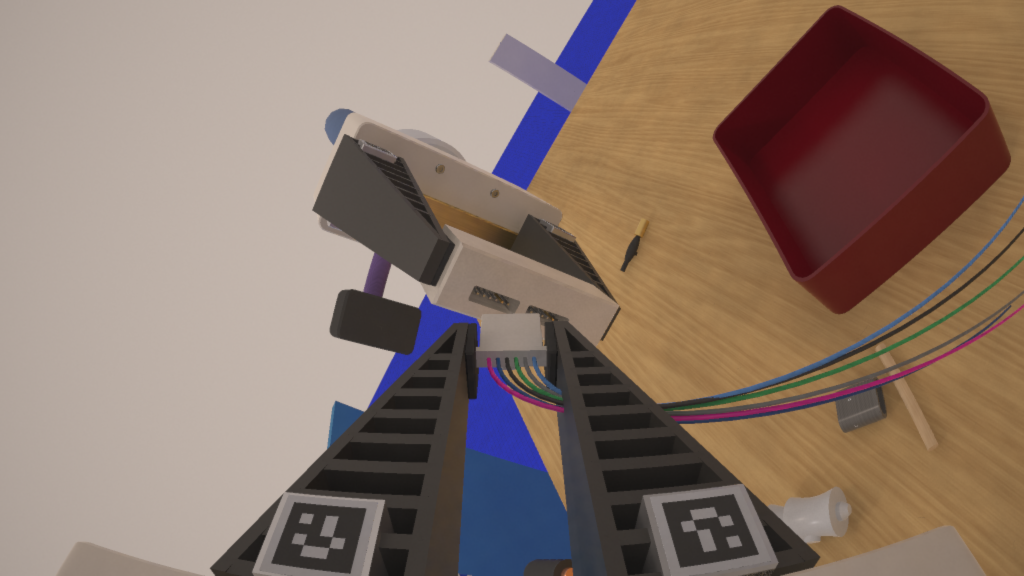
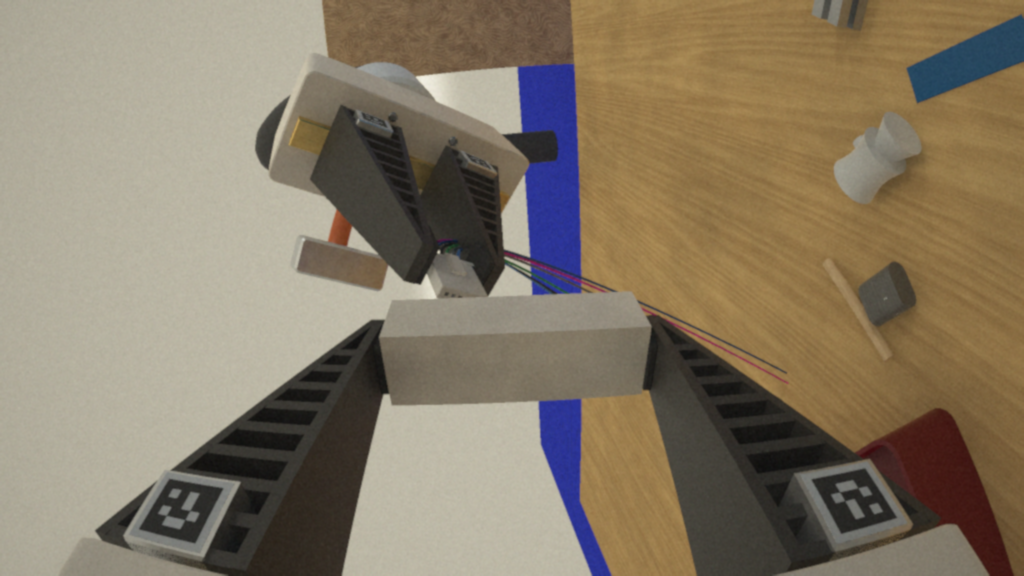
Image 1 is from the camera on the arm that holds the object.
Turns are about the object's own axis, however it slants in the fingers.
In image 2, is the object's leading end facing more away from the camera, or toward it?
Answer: toward
